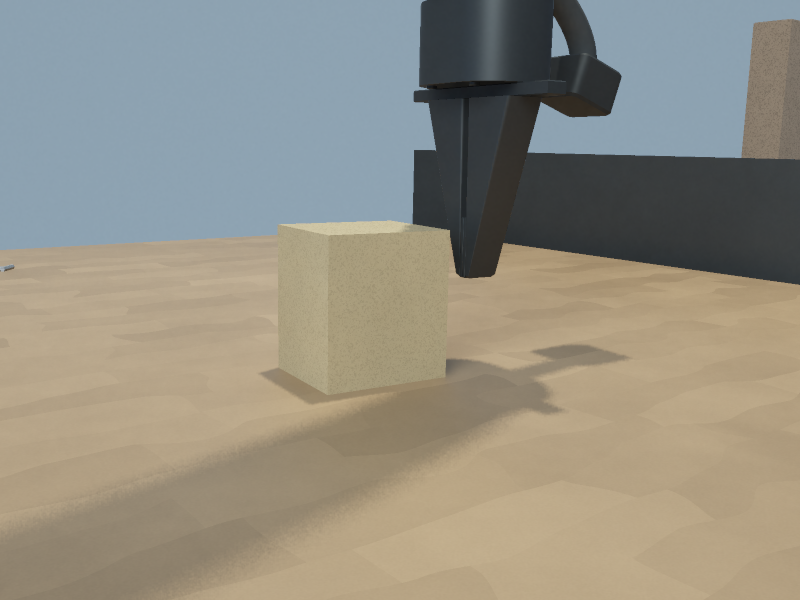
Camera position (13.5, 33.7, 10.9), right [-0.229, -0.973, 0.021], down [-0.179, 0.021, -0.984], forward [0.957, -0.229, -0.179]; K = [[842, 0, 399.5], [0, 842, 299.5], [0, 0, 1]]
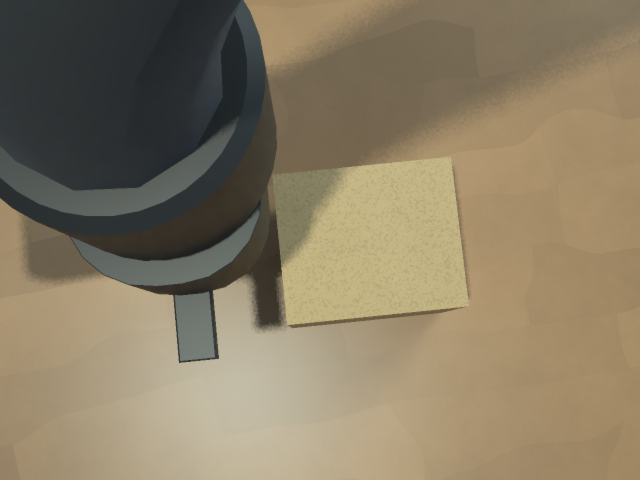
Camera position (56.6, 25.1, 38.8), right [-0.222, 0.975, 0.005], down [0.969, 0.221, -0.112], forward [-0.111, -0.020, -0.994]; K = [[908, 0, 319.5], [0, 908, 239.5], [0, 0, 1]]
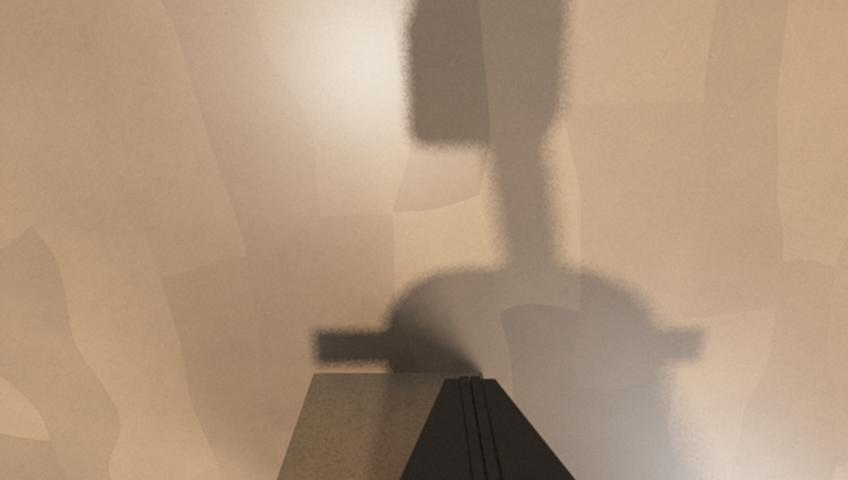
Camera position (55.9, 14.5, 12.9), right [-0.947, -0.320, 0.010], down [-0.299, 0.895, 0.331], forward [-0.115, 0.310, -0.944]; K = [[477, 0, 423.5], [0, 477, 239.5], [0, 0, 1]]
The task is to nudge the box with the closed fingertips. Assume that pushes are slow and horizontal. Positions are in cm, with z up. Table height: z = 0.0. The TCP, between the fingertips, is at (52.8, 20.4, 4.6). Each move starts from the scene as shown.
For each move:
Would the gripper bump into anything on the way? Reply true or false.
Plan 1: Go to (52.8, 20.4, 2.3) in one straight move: false
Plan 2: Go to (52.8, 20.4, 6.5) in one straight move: false
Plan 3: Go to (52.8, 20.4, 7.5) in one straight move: false
